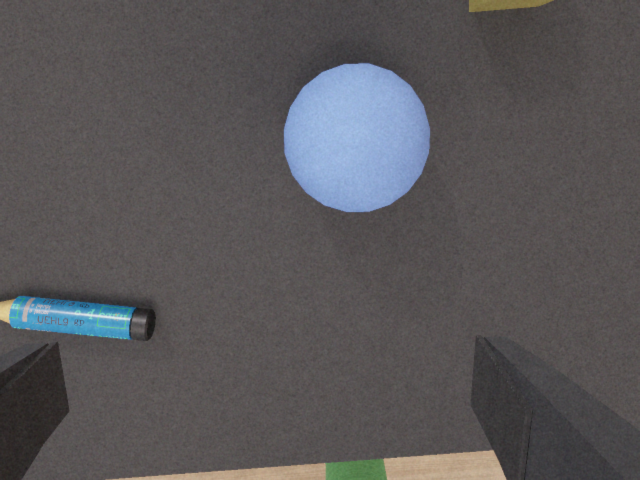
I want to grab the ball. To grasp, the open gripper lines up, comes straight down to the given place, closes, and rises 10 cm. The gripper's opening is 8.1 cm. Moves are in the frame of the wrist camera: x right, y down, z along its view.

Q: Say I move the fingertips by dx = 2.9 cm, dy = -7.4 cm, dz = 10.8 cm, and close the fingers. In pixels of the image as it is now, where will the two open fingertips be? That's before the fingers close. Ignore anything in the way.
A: (266, 127) and (462, 125)

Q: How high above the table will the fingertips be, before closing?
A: 3.8 cm

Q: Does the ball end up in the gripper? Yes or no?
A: Yes

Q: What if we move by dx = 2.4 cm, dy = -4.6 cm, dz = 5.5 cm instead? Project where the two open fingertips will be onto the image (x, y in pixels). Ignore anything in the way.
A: (233, 179) and (496, 176)

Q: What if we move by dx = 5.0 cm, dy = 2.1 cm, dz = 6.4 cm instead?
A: (318, 386) and (567, 382)

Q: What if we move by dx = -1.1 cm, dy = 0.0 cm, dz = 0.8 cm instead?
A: (33, 366) and (412, 361)

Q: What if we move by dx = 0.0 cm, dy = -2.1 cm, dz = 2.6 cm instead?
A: (116, 265) and (441, 260)

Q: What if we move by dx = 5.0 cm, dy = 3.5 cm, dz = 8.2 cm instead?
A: (317, 411) and (541, 408)

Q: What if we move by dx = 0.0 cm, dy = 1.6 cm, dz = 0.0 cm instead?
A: (64, 455) and (472, 448)
